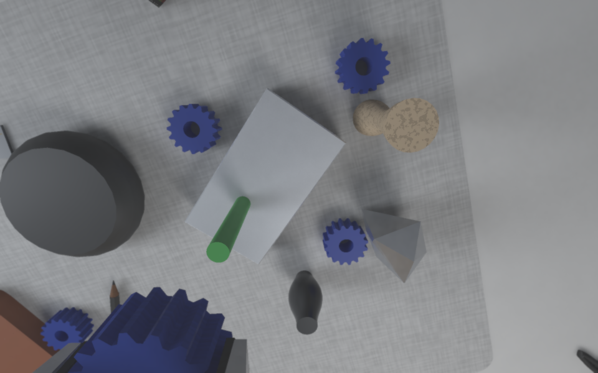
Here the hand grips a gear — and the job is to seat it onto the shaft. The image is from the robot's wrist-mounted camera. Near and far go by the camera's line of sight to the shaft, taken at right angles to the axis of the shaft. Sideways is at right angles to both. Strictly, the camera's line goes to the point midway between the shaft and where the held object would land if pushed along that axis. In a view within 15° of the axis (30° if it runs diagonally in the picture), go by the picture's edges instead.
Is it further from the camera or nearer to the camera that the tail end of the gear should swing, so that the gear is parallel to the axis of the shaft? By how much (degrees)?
nearer, 2°

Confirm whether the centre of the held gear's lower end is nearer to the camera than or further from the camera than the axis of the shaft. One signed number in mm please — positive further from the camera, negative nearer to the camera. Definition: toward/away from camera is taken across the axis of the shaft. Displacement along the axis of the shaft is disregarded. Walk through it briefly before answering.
Leading end at [171, 338], shaft at [217, 252]
Gap along the axis ≈ 54.5 mm
Pushed straight on, it lands at [221, 243]
Its miss has a component of 9.5 px nearer to the camera
Scale that way ≈ 1.9 px/mm
Offset = 9.5 / 1.9 = 5.0 mm
Answer: -5.0

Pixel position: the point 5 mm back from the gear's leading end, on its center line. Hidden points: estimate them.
[163, 354]

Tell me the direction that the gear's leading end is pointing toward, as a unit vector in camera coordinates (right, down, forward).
[0.01, -0.29, 0.96]

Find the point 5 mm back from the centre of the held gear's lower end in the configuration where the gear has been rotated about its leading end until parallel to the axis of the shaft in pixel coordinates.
[163, 353]
